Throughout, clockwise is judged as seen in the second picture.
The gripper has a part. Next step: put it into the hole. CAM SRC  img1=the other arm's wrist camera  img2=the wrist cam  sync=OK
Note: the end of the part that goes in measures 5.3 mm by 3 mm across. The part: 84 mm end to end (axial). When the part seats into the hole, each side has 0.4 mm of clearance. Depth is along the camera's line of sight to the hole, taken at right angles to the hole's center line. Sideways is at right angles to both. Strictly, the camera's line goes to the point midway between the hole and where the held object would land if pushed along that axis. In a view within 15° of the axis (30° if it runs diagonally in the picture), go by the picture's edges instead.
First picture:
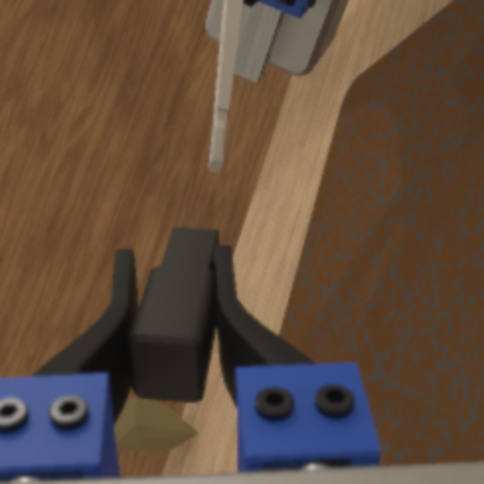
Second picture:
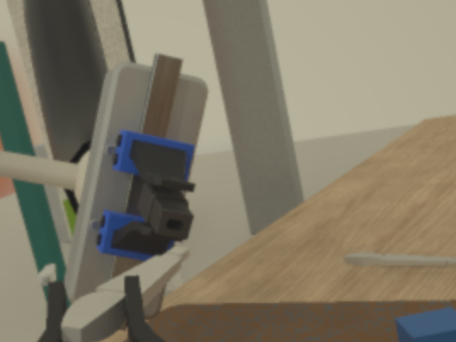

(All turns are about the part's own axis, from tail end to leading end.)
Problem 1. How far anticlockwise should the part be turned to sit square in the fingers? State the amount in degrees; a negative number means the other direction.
5
